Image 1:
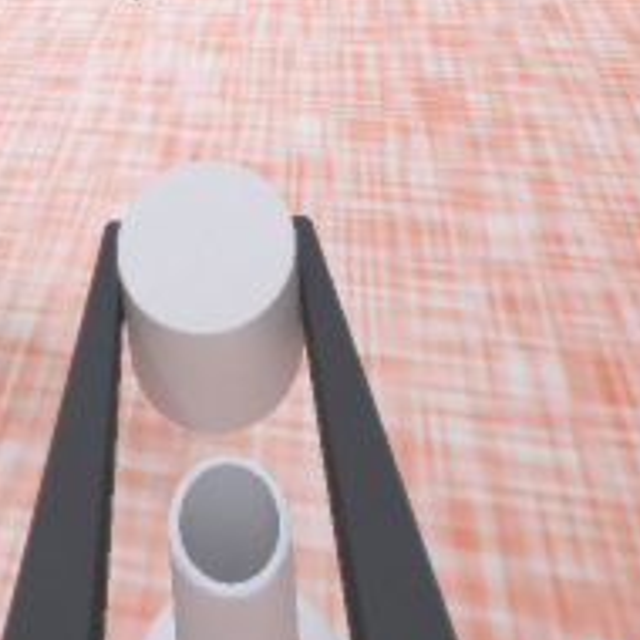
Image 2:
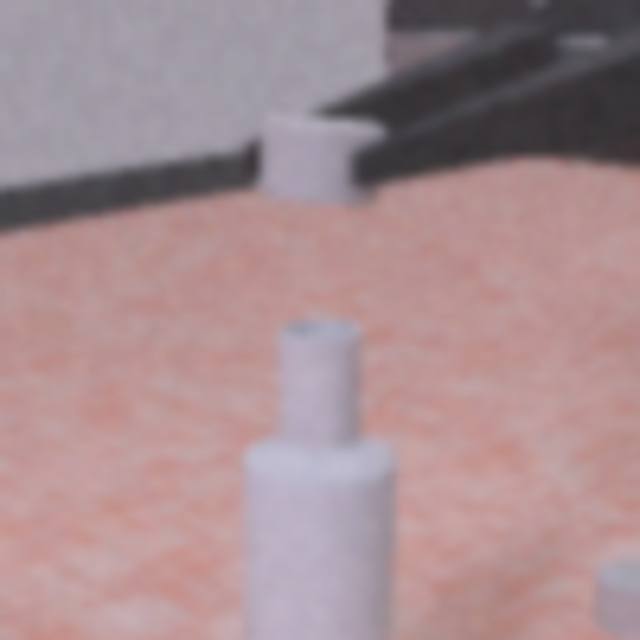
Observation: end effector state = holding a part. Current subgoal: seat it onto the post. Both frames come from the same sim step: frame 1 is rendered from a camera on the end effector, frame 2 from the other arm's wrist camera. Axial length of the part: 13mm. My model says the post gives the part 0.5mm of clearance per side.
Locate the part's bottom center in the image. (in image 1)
[216, 333]
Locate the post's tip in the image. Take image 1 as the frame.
[229, 520]
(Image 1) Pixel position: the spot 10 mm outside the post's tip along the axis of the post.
[223, 438]
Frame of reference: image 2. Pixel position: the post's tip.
[320, 328]
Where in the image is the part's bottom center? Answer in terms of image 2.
[319, 198]
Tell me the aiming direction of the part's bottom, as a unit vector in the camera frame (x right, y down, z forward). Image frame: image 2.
[-0.04, 0.93, 0.36]
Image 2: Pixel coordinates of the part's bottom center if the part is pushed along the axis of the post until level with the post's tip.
[320, 328]
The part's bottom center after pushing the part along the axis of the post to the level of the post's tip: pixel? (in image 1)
[229, 521]
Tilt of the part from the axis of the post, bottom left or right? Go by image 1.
Right
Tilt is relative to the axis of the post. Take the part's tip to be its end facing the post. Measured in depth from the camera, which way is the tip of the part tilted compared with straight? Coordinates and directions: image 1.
Away from the camera
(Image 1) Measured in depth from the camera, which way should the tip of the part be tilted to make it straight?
Toward the camera
